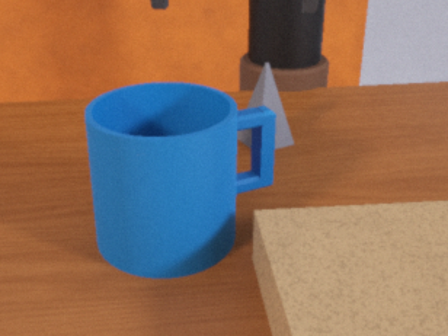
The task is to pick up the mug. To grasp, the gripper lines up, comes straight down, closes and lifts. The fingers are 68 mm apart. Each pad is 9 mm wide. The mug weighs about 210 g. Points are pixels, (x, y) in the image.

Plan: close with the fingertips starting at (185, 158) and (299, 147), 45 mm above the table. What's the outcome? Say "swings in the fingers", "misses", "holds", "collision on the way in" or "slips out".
holds
